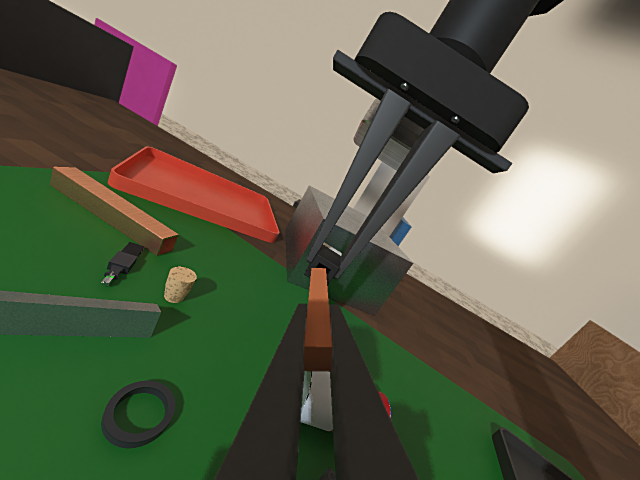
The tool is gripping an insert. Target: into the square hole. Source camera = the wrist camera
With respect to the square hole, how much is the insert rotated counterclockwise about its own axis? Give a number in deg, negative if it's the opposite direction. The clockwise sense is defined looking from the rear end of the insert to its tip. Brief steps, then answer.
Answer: Across its tip, its midline runs from (311, 274) to (325, 275)
Matched to the square hole, that would run from (312, 271) to (324, 278)
So it's rolled about 30° counterclockwise
=> 30
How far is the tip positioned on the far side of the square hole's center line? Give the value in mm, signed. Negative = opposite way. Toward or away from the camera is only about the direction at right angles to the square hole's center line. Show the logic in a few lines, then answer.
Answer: Tip at (318, 274), square hole at (321, 271)
Gap along the axis ≈ 8.7 mm
Pushed straight in, it lands at (320, 269)
Its miss has a component of 1.1 px closer to the camera
Scale that way ≈ 1.49 px/mm
Offset = 1.1 / 1.49 = 0.7 mm
=> -0.7
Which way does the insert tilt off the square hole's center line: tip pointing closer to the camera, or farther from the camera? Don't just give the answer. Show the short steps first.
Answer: If it were straight, the insert would be seen about 22° from end-on
It's seen about 19° from end-on
Its rear end leans 22 - 19 = 3° closer to the camera, so its tip points farther from the camera
=> farther
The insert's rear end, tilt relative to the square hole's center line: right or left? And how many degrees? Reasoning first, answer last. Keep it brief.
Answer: Tip at (318, 274)
50 mm back along its center line: (318, 315)
If it were straight, that would be at (304, 319)
The difference has a component of 12.2 px right
At about 2.43 px/mm, that's 12.2 / 2.43 = 5.0 mm
Its rear end leans asin(5.0 / 50) = 6° that way, so its tip points left
=> right, 6°
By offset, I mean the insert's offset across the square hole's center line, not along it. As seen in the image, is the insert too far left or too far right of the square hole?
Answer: Too far left
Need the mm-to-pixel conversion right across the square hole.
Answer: 1.6
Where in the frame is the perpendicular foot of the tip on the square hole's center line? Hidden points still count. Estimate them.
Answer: (319, 276)
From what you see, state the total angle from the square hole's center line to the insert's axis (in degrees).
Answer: 7°
